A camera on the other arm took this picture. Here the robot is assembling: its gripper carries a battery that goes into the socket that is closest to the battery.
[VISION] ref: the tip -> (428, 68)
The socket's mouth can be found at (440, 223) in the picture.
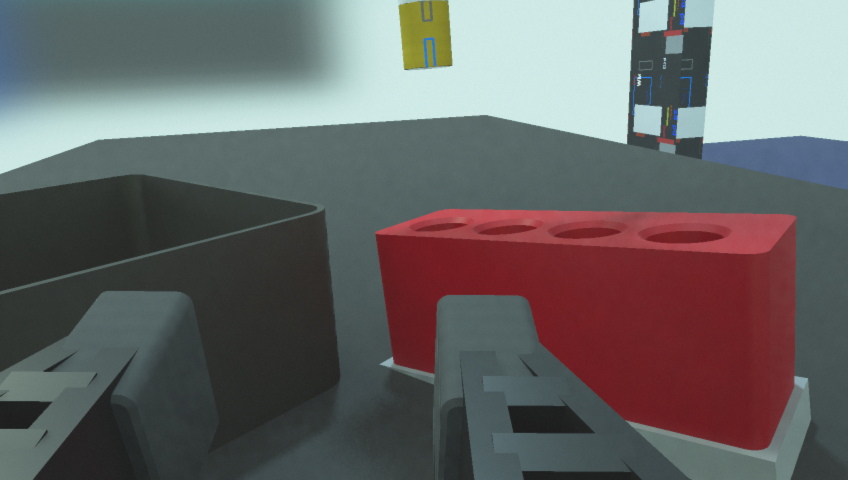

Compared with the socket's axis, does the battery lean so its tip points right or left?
Left
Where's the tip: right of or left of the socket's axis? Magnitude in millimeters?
Right, 2.2 mm
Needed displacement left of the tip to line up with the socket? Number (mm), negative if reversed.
2.2
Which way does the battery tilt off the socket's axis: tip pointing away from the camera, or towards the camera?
Away
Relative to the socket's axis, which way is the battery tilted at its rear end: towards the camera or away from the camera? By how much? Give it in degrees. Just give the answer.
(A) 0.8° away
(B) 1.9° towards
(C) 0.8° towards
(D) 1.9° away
B
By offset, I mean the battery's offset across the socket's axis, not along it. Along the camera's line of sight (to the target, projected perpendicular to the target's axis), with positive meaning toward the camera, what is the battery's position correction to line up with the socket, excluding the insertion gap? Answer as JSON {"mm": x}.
{"mm": 7.7}
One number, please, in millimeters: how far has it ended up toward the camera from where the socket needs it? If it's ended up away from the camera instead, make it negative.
-7.7 mm
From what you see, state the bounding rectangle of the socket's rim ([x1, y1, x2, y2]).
[413, 218, 468, 230]
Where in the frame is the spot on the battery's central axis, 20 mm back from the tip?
(424, 11)
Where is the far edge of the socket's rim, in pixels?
(440, 218)
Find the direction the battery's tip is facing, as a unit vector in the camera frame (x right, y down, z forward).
[0.08, 0.97, 0.25]
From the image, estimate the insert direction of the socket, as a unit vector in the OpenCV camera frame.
[0.12, 0.97, 0.21]
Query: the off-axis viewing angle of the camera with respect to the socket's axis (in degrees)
79.0°
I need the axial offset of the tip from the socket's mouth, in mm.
57.9 mm
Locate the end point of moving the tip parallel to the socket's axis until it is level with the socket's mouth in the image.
(445, 219)
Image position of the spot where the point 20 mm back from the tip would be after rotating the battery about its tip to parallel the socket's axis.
(421, 12)
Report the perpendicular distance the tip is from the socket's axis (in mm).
8.0 mm
